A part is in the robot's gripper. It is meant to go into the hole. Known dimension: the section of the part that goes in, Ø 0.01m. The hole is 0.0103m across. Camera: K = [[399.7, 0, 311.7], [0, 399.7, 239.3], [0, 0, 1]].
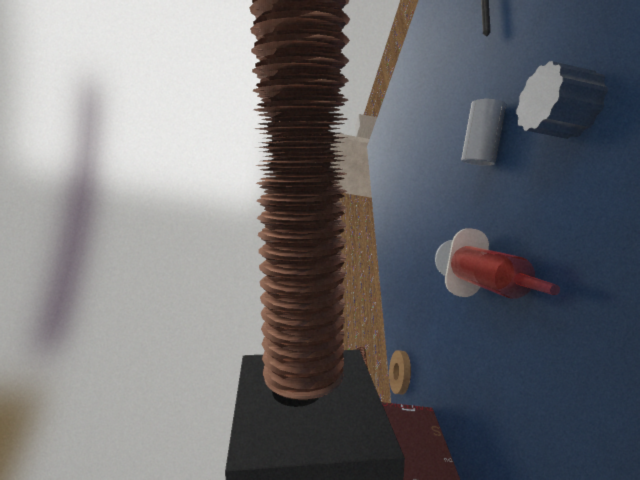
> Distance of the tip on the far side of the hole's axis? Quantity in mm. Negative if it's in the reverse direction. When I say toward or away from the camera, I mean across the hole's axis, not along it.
-29.8
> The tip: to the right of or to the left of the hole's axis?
Right
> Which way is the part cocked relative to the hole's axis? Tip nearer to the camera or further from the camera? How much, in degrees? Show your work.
If it were straight, the part would be seen about 58° from end-on
It's seen about 58° from end-on
Its rear end leans 58 - 58 = 0°
So: 0°
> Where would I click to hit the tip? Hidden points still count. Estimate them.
(303, 376)
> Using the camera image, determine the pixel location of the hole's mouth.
(297, 390)
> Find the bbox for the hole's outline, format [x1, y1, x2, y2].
[272, 376, 322, 406]
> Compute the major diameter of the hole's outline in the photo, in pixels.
50 px
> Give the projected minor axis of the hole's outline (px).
30 px
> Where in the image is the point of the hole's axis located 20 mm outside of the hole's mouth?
(295, 300)
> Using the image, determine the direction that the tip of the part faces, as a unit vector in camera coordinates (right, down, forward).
[0.01, 0.97, 0.23]
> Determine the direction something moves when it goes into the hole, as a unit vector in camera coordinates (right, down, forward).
[0.01, 0.97, 0.23]
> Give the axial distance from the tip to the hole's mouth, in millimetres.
22.0 mm
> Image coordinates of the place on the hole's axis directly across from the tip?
(295, 290)
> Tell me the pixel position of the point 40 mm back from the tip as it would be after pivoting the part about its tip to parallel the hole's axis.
(299, 14)
